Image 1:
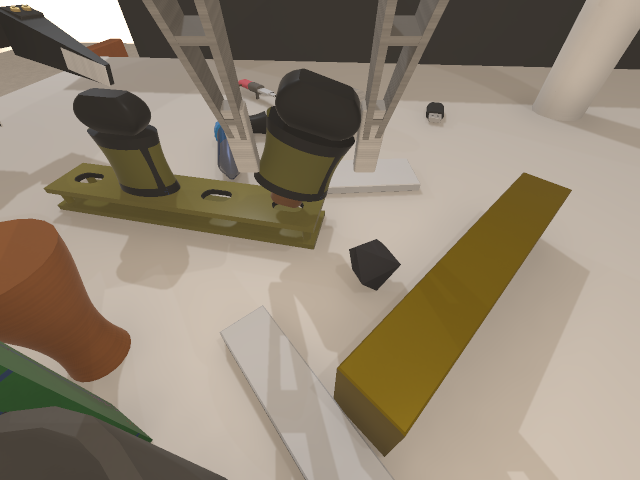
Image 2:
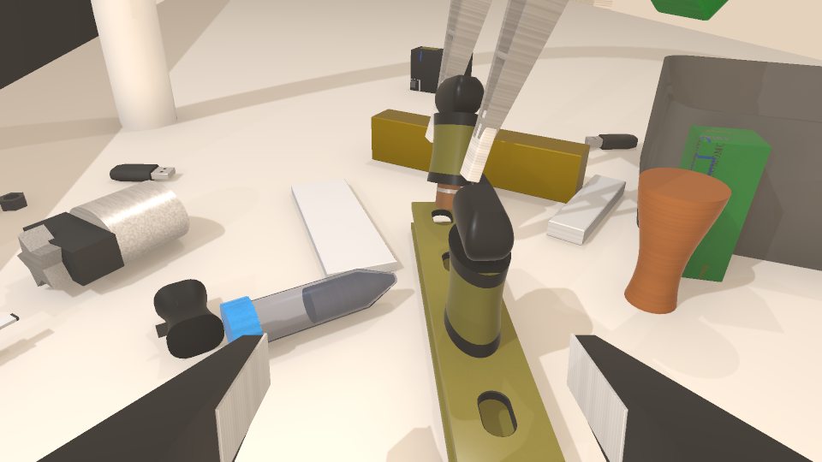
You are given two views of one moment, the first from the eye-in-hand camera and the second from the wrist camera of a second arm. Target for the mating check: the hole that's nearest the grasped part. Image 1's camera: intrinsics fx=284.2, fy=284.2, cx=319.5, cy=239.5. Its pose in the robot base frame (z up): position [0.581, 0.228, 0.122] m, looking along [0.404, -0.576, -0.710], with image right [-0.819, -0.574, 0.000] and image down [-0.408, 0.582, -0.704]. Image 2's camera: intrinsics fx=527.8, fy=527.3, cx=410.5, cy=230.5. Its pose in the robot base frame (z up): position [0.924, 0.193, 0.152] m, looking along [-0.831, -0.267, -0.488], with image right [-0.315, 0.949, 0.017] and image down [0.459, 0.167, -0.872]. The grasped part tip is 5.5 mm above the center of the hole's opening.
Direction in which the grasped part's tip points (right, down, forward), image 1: [-0.32, 0.52, 0.79]

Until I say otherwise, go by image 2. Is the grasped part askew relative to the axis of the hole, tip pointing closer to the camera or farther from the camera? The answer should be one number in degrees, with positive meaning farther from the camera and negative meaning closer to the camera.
-22

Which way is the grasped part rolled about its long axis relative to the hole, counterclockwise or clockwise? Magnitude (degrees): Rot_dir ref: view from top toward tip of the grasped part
Counterclockwise, 11°
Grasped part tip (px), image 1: (285, 199)
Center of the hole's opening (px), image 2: (442, 217)
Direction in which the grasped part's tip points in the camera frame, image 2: [-0.10, 0.99, 0.14]

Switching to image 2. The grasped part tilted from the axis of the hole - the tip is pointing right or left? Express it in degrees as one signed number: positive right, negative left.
-3

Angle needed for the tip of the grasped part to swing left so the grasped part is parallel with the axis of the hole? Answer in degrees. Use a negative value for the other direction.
-3
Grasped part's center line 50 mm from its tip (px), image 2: (456, 115)

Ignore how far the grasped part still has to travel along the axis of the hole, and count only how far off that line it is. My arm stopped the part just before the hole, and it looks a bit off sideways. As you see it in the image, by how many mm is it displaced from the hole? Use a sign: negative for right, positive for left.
-2.0 mm

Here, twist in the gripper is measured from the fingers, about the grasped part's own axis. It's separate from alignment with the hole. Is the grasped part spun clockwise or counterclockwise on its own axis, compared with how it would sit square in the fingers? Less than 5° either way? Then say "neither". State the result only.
neither
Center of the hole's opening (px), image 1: (287, 205)
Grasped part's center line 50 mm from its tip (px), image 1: (312, 126)
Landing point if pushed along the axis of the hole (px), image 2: (446, 217)
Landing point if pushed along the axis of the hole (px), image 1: (286, 207)
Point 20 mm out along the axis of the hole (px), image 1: (284, 175)
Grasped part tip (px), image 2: (446, 208)
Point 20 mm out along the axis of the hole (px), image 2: (444, 183)

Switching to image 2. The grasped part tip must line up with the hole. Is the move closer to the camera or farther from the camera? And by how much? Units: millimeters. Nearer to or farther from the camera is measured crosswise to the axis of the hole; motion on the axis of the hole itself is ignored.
Closer, 0.3 mm
